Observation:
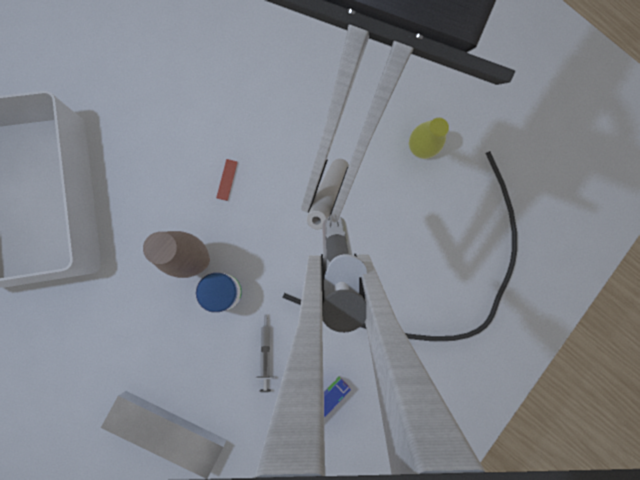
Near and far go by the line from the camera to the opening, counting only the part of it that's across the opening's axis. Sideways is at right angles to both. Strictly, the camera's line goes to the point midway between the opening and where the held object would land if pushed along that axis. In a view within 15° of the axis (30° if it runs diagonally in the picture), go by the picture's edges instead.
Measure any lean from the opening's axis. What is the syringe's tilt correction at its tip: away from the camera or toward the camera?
The tip needs 9° toward the camera.
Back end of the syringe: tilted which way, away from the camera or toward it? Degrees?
Toward the camera, 9°
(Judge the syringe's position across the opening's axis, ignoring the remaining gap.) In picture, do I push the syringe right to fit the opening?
No
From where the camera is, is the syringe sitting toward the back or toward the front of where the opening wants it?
front
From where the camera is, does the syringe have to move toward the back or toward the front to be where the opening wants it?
back
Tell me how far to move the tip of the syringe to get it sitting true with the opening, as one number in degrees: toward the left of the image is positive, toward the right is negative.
-8°
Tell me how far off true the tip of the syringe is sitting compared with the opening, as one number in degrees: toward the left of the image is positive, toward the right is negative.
8°
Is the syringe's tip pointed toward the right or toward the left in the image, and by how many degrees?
Toward the left, 8°
